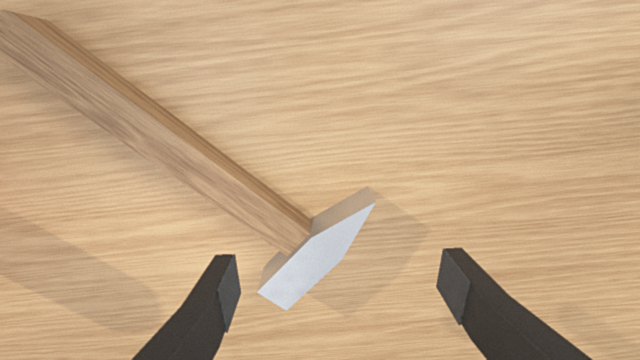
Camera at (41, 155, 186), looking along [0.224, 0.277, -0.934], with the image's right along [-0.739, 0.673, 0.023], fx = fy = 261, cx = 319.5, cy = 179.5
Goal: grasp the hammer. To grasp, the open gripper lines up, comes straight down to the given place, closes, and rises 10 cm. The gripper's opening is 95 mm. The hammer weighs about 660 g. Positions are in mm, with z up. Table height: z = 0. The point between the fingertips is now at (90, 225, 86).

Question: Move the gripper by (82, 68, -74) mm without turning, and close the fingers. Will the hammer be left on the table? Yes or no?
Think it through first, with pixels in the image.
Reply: Open fingertips: (257, 312) and (365, 308)
Their height above the table: 12 mm
Way in: clear.
Between the pads: nothing. They close 8 mm to the side of it.
Answer: Yes

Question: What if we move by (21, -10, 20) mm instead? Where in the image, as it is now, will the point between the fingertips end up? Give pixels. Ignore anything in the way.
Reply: (288, 318)

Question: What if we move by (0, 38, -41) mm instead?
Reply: (371, 262)

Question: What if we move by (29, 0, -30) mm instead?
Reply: (298, 263)

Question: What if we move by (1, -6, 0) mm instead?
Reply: (330, 264)

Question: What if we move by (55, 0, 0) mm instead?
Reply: (258, 330)

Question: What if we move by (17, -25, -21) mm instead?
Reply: (282, 234)

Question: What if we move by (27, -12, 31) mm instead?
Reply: (270, 349)

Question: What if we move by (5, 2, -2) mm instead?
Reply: (333, 276)
